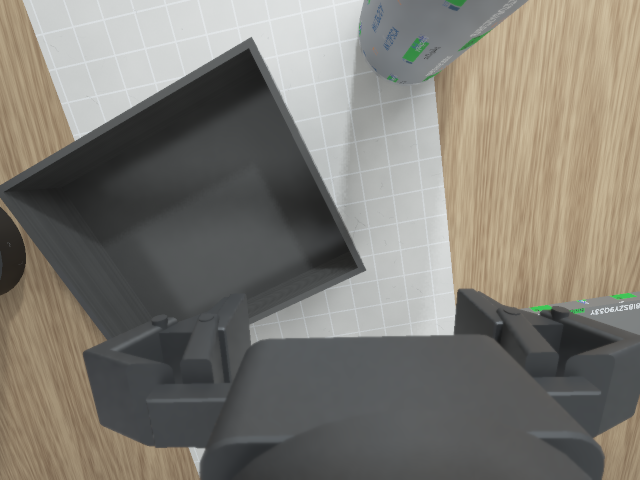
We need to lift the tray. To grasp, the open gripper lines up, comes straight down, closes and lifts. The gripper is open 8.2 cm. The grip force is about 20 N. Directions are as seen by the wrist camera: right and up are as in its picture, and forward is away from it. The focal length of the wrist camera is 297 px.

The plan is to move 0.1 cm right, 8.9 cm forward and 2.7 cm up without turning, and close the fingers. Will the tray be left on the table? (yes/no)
no

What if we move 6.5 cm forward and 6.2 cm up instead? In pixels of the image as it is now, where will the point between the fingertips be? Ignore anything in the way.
(340, 190)

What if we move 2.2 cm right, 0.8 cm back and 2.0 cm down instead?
(413, 378)
